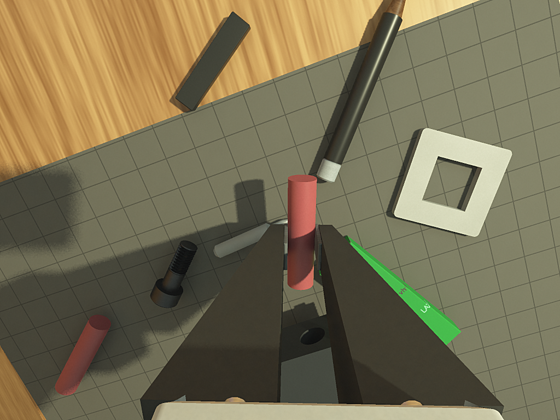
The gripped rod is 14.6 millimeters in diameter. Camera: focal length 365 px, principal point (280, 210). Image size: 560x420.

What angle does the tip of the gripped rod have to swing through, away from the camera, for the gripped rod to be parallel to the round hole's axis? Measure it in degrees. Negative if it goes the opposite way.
-9
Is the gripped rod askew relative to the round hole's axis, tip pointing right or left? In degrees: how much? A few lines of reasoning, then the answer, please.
Tip at (300, 282)
50 mm back along its center line: (301, 198)
If it were straight, that would be at (268, 201)
The difference has a component of 31.5 px right
At about 1.91 px/mm, that's 31.5 / 1.91 = 16.5 mm
Its tail end leans asin(16.5 / 50) = 19° that way, so its tip points left
=> 19° left
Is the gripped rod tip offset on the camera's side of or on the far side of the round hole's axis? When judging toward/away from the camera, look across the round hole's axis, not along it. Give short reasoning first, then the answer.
Tip at (300, 282), round hole at (312, 335)
Gap along the axis ≈ 32.5 mm
Pushed straight in, it lands at (319, 331)
Its miss has a component of 2.0 px away from the camera
Scale that way ≈ 0.99 px/mm
Offset = 2.0 / 0.99 = 2.0 mm
=> far side
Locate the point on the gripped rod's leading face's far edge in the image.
(298, 276)
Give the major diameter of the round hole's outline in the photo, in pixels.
26
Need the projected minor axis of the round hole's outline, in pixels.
15
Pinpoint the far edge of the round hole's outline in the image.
(309, 329)
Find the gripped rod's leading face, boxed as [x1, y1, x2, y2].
[287, 276, 313, 289]
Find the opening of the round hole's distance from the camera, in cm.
22.3 cm
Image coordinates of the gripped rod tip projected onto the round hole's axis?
(293, 287)
